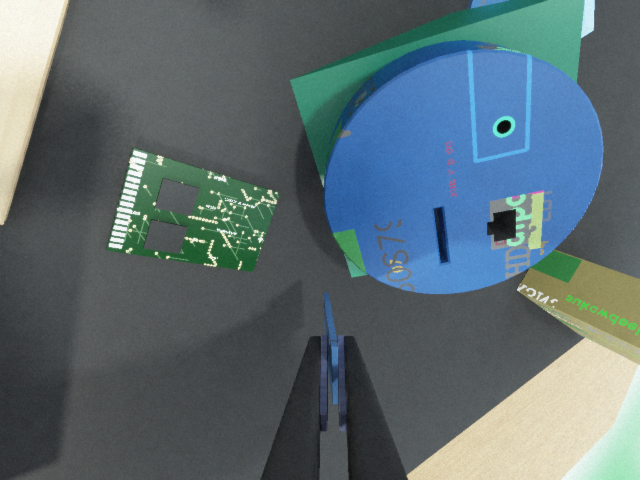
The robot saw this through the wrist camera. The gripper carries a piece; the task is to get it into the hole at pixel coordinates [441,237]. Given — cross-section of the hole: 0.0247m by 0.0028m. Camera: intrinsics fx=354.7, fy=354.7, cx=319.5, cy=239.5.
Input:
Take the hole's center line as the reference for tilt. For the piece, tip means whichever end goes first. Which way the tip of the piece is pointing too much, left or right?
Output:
It points too much to the left.
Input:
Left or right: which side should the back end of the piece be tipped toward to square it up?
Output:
Left
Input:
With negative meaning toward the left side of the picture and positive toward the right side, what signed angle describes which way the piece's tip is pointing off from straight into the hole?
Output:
-10°
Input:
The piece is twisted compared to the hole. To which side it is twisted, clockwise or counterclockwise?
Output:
Clockwise
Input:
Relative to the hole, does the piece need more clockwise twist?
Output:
No.
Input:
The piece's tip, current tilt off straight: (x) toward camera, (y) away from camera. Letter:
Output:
y
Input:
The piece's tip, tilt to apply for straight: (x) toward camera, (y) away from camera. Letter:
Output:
x
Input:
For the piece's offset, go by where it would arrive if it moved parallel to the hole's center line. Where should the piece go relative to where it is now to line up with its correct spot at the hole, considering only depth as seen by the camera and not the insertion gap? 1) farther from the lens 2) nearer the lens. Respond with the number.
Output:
2
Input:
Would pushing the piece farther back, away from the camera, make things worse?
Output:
Yes
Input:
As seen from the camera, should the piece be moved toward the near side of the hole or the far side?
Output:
near
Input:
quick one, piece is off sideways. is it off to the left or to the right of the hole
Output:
to the left
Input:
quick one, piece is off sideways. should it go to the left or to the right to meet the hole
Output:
to the right
